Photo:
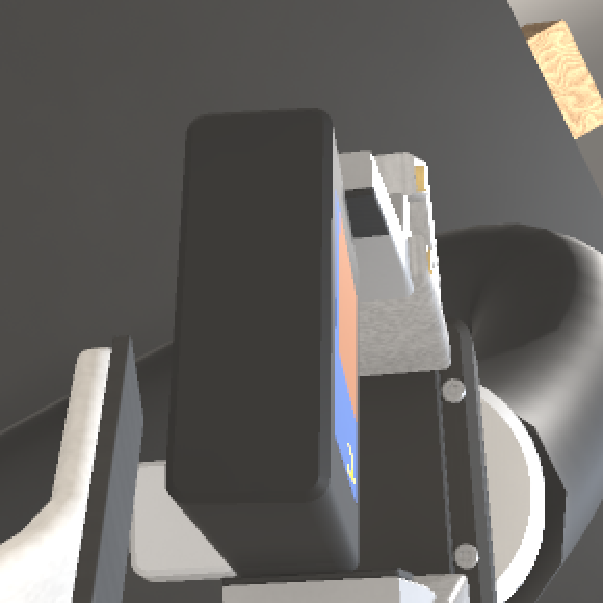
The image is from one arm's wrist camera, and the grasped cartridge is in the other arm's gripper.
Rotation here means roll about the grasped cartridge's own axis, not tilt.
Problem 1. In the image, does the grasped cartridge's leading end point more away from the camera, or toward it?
toward
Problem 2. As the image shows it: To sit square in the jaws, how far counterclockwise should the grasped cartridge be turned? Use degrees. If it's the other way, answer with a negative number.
+3
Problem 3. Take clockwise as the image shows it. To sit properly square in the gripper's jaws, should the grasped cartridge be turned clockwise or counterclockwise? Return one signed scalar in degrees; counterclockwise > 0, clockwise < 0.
+3
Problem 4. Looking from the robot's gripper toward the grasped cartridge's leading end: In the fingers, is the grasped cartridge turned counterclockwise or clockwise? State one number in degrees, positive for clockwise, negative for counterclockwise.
-3
